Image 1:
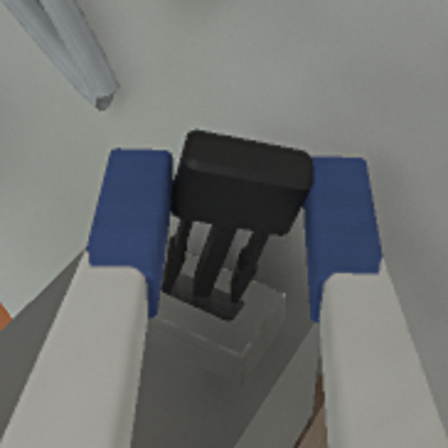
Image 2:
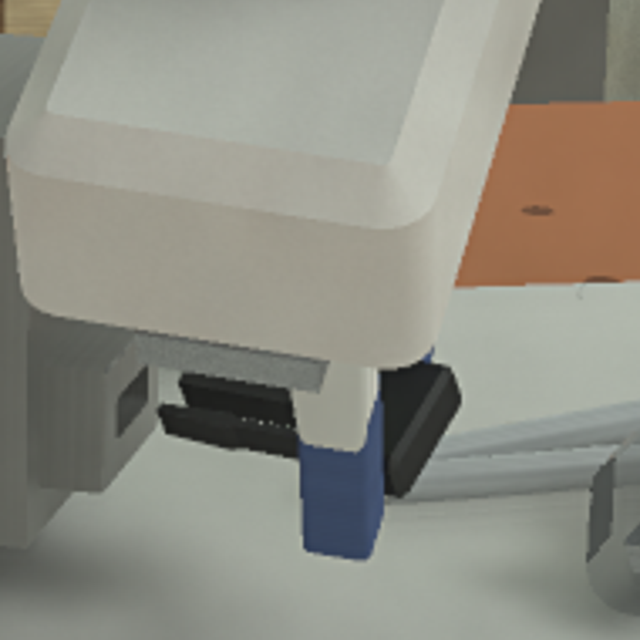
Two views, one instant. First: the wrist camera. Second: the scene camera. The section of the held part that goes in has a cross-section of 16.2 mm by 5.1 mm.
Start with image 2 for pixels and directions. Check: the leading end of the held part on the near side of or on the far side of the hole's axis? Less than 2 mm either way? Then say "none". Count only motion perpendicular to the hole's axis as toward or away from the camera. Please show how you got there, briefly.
Image 2: tip at (184, 386), hole at (132, 400)
Image 1: tip at (201, 286), hole at (201, 295)
Let g be the gap along the axis, d the offset away from image 2's camera, and s the offset downward in image 2
s ≈ -2.8 mm
In image 2 it looks 7.0 mm out along the axis: 0.97 g + 0.24 d = 7.0
In image 1 it looks 0.0 mm across the axis (right is positive): -0.58 d + 0.82 s = 0.0
Solving: g = 8.2 mm, d = -4.0 mm
Answer: near side
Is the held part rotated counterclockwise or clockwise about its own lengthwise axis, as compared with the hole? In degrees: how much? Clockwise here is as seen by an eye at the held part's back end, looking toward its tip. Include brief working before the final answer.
Across its tip, its midline runs from (160, 422) to (208, 350)
Matched to the hole, that would run from (157, 400) to (211, 372)
So it's rolled about 29° counterclockwise
Answer: 29 degrees counterclockwise
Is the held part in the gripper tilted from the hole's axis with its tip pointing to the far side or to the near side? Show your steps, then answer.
If it were straight, the held part would be seen about 77° from end-on
It's seen about 60° from end-on
Its back end leans 77 - 60 = 17° to the near side, so its tip points to the far side
Answer: far side
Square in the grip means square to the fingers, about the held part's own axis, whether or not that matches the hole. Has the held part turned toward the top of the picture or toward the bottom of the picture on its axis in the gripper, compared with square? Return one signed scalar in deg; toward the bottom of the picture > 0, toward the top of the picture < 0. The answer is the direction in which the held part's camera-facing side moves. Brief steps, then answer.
Across its tip, its midline runs from (160, 422) to (208, 350)
Square in the fingers, that would run from (161, 423) to (207, 349)
So it's rolled about 1° toward the top of the picture
Answer: -1
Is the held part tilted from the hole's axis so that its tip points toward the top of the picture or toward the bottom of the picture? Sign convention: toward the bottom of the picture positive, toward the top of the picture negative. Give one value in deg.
-4
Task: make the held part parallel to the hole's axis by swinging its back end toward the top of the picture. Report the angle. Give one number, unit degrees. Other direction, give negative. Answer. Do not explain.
4
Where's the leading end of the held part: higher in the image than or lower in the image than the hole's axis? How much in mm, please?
2.8 mm higher
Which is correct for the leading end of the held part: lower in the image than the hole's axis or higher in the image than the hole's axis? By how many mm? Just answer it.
2.8 mm higher
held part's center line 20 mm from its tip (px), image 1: (224, 227)
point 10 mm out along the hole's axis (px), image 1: (199, 262)
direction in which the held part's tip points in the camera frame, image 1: [-0.29, 0.57, 0.77]
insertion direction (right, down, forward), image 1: [-0.04, 0.72, 0.69]
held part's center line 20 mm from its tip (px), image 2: (307, 409)
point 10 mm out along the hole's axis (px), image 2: (200, 407)
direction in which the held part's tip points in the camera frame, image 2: [-0.88, -0.16, 0.45]
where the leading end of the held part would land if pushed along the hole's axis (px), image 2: (127, 380)
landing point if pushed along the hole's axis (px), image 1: (202, 314)
